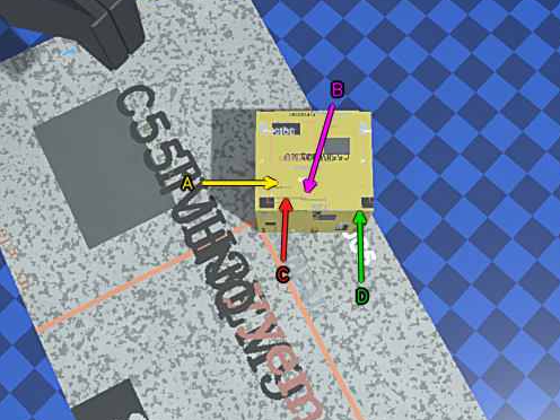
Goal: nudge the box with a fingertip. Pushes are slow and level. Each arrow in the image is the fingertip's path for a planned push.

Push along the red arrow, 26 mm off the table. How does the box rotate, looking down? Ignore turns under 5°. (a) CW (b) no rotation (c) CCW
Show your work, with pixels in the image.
The push goes from (283, 259) to (286, 200).
In the image, it goes mostly up.
The center of mass is at (312, 174).
The push's line passes left of the center of mass.
Pushing up, left of the center of mass, turns it clockwise.
Answer: a
